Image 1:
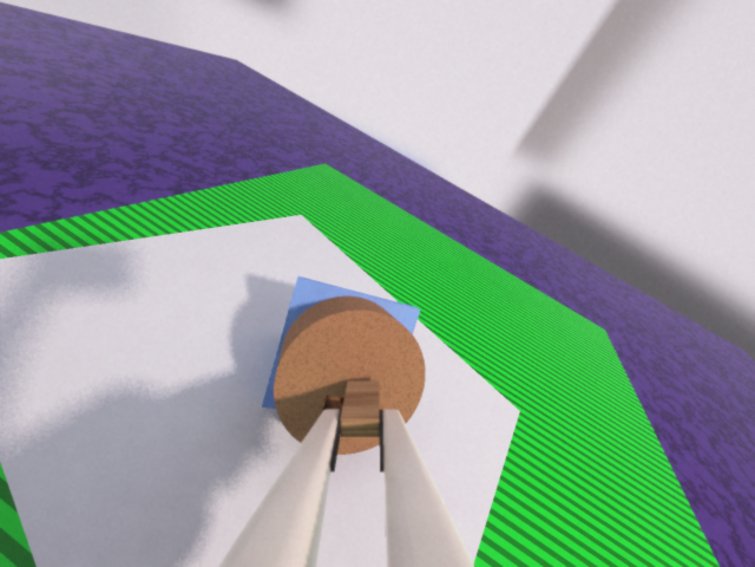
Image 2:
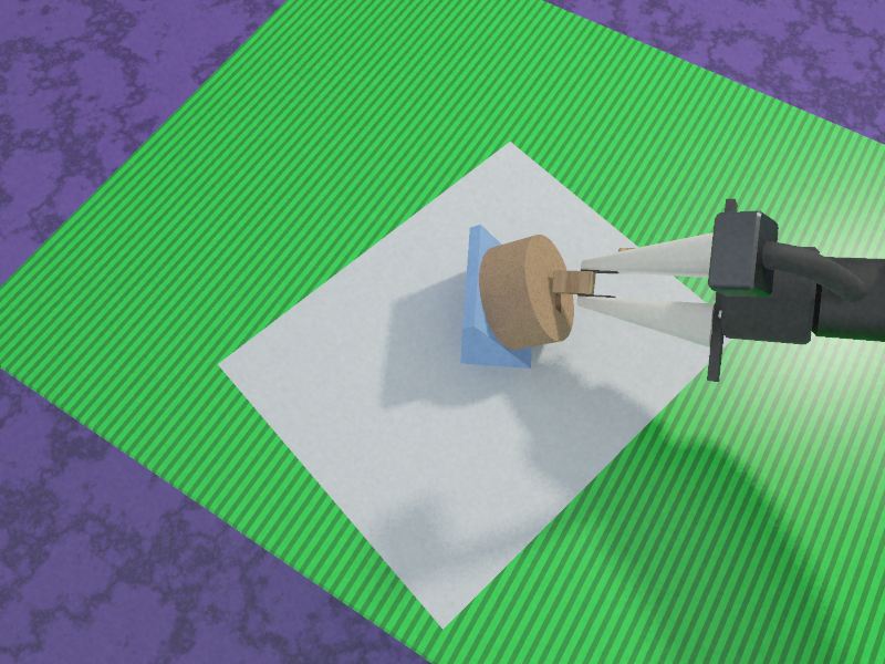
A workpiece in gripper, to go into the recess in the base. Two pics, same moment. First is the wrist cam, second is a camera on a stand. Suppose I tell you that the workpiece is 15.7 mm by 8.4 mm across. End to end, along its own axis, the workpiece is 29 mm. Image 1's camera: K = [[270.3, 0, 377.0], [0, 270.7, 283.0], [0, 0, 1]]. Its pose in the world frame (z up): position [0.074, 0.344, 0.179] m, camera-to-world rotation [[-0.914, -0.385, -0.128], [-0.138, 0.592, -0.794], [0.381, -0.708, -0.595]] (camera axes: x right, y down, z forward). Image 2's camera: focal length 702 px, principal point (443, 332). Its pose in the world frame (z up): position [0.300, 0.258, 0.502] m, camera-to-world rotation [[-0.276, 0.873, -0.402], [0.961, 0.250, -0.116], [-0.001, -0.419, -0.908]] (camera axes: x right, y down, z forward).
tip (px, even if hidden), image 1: (363, 387)
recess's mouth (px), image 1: (340, 406)
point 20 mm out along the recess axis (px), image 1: (345, 433)
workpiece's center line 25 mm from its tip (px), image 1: (360, 422)
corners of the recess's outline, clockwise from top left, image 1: (327, 396), (357, 400), (353, 416), (322, 413)
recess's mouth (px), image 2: (558, 300)
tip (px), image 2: (554, 281)
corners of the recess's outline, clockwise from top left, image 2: (556, 287), (561, 293), (561, 312), (555, 307)
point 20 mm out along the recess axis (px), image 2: (584, 294)
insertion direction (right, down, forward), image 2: [-0.82, 0.18, 0.54]
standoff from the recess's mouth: 3.4 mm
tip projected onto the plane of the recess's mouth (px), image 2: (550, 282)
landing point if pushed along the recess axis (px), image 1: (362, 384)
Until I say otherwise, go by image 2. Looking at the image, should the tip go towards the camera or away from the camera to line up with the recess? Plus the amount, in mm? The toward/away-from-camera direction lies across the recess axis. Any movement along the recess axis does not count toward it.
away, 7.6 mm
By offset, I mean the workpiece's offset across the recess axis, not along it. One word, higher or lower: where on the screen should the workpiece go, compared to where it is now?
lower
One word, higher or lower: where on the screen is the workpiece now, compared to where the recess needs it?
higher
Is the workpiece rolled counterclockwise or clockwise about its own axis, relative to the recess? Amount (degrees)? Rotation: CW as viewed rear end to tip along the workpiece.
counterclockwise, 18°
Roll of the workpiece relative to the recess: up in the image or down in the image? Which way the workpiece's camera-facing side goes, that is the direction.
down
